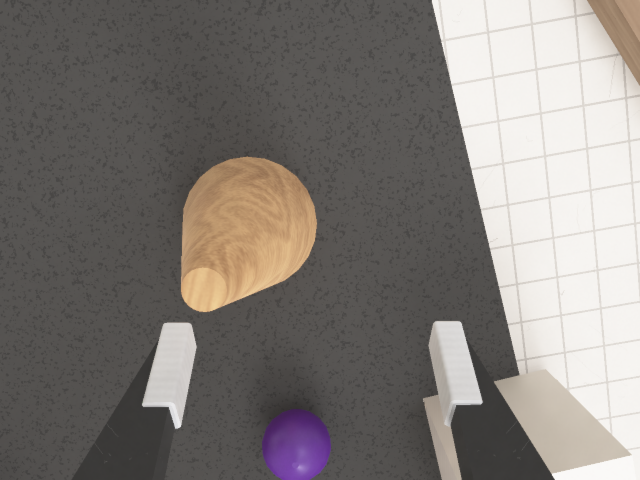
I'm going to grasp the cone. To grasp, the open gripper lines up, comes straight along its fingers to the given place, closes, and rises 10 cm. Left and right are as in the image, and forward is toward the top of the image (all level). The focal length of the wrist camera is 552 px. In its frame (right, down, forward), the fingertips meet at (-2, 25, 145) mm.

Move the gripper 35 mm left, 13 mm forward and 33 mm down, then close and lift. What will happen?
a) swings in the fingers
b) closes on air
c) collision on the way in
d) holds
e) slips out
d
